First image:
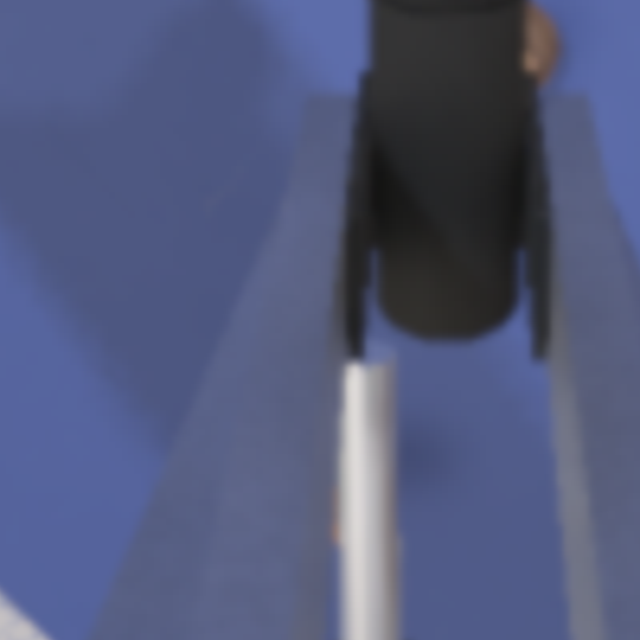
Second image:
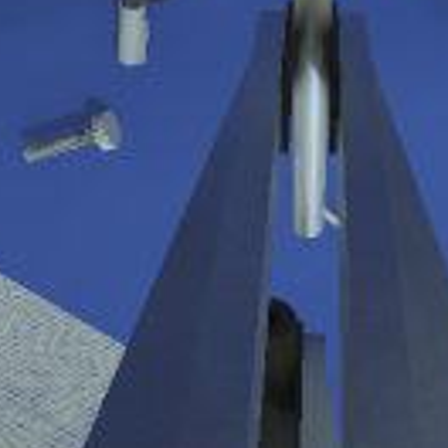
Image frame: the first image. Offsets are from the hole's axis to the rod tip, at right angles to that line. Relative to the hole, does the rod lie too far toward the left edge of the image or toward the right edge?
It lies too far toward the left edge.
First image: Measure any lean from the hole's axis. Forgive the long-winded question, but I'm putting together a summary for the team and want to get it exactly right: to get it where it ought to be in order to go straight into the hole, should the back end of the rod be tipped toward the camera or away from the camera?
Away
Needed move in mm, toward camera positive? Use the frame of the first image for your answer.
9 mm
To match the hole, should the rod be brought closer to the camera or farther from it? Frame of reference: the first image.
Closer
